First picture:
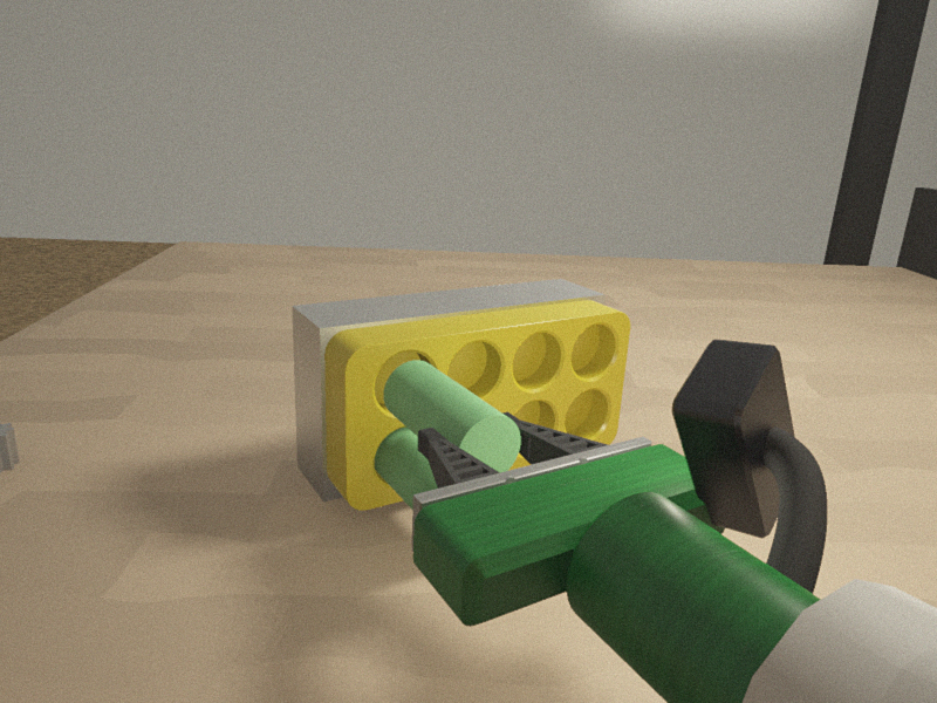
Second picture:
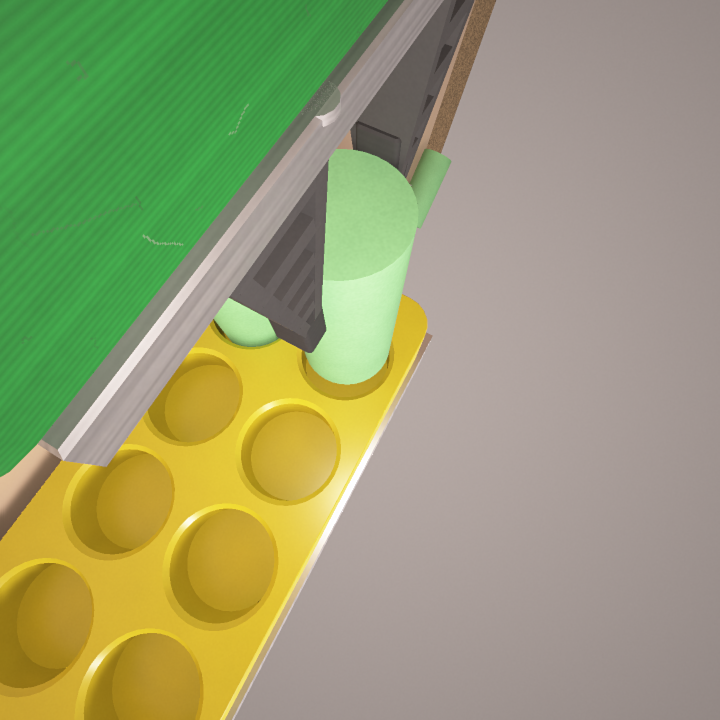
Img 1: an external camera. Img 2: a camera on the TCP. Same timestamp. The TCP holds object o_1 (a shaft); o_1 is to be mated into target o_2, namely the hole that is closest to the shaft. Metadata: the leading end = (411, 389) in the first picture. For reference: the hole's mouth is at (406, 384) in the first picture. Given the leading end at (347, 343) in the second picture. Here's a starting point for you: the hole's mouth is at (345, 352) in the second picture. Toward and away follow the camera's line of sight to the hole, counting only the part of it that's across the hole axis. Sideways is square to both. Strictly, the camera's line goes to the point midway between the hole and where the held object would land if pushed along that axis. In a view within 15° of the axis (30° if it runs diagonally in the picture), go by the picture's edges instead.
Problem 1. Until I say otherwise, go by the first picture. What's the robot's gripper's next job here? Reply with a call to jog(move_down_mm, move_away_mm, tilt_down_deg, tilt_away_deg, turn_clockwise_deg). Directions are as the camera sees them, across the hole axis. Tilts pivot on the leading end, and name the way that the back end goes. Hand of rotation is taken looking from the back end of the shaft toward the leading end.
jog(-0.5, 1.0, 0, 0, 0)
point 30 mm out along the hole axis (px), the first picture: (433, 405)
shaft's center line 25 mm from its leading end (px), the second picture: (345, 314)
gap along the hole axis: 8.4 mm
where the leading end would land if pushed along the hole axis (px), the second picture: (347, 350)
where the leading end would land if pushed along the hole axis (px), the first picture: (404, 384)
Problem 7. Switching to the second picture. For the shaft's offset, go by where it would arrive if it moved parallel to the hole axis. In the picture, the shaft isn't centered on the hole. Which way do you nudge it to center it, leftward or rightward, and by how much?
Leftward, 0.8 mm
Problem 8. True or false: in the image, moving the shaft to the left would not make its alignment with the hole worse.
True
